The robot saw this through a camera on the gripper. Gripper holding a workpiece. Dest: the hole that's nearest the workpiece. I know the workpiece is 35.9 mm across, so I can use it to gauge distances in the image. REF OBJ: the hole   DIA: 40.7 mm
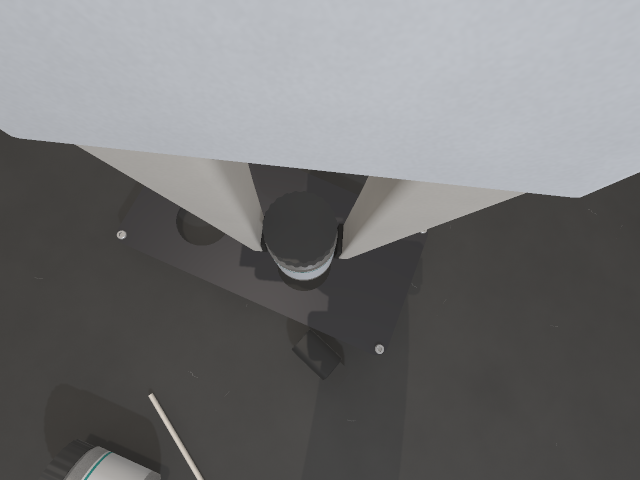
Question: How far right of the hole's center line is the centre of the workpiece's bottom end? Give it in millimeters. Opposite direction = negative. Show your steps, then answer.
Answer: Bottom at (304, 252), hole at (304, 263)
Gap along the axis ≈ 44.3 mm
Pushed straight in, it lands at (302, 263)
Its miss has a component of 1.6 px left
Scale that way ≈ 1.32 px/mm
Offset = 1.6 / 1.32 = 1.2 mm
Final answer: -1.2

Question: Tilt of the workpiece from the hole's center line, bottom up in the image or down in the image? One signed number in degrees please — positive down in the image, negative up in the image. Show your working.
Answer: Bottom at (304, 252)
50 mm back along its center line: (300, 231)
If it were straight, that would be at (307, 232)
The difference has a component of 0.3 px up in the image
At about 2.02 px/mm, that's 0.3 / 2.02 = 0.1 mm
Its upper end leans asin(0.1 / 50) = 0° that way
Final answer: 0
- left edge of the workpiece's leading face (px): (278, 252)
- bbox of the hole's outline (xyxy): [277, 237, 330, 290]
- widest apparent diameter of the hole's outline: 54 px
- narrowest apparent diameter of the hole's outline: 53 px
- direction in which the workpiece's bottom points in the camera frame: [-0.01, 0.23, 0.97]
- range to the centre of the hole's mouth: 25.1 cm
